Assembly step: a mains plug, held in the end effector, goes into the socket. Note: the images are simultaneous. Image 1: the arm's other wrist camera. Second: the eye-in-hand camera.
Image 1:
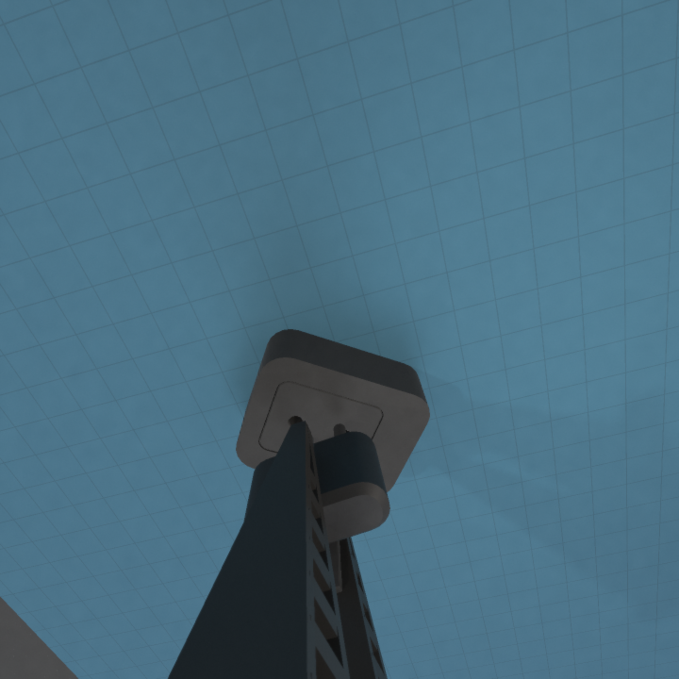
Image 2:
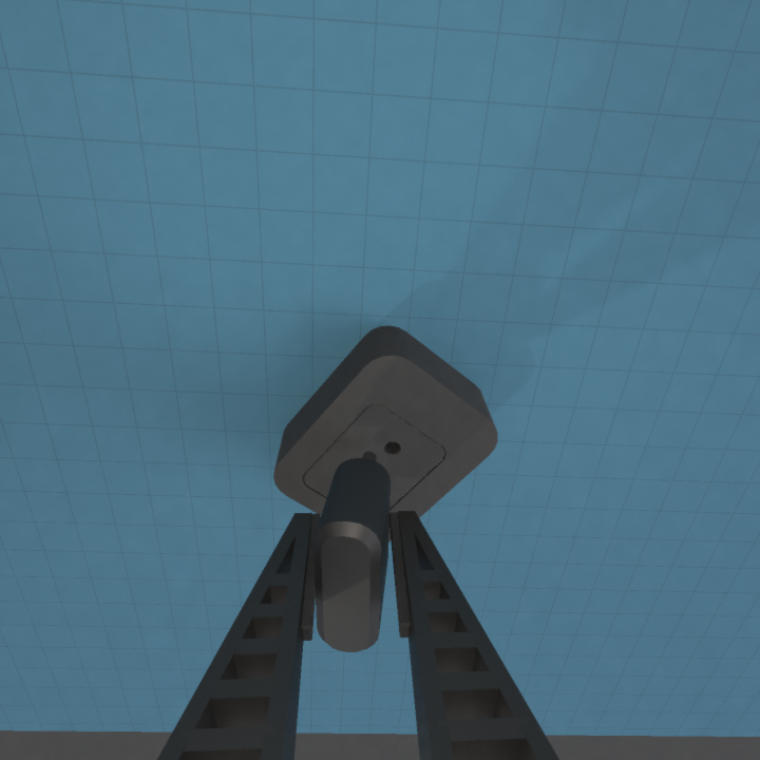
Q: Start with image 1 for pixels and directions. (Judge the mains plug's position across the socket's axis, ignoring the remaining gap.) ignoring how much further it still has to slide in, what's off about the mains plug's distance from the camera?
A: it's too close

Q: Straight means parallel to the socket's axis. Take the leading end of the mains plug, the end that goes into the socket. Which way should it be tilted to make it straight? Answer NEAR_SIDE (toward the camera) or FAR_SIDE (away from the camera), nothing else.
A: NEAR_SIDE

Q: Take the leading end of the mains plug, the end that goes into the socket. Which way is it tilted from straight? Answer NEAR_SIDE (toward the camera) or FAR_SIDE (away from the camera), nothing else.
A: FAR_SIDE

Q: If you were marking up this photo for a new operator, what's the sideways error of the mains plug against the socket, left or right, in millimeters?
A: Left, 1.9 mm

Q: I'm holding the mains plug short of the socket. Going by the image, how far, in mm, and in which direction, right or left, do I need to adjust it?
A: 1.9 mm, right

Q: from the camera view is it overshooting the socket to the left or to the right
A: to the left

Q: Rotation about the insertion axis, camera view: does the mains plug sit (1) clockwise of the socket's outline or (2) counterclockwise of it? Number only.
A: 2

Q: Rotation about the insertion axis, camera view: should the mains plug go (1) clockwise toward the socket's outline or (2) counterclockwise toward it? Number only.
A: 1

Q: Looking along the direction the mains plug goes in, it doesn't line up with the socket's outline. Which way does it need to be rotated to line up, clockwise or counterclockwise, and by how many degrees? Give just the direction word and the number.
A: clockwise 38.6
